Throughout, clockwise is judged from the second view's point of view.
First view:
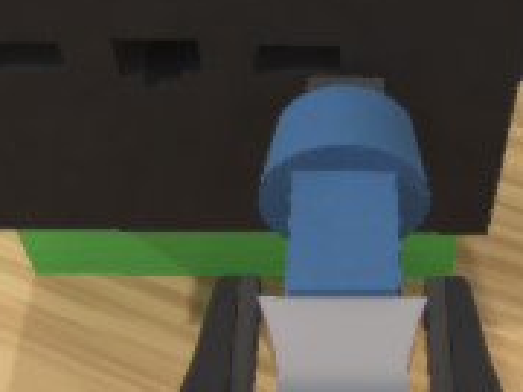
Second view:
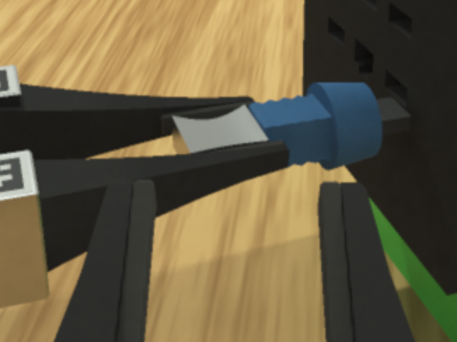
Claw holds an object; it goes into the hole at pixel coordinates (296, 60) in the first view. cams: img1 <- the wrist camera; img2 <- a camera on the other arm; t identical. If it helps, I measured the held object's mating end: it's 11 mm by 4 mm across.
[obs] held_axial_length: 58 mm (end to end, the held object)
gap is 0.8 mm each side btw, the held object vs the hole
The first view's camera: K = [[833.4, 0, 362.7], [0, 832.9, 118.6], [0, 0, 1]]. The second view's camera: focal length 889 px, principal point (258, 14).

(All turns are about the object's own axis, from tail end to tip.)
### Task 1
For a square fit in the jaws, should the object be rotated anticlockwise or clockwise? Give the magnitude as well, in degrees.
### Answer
0 deg
